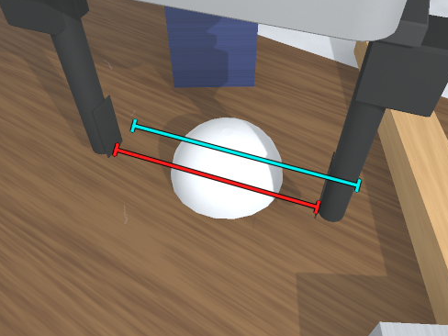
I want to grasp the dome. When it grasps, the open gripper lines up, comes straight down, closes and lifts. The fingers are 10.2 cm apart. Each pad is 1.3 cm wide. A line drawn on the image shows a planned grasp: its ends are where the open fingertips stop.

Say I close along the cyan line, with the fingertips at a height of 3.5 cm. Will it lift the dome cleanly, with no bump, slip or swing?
No
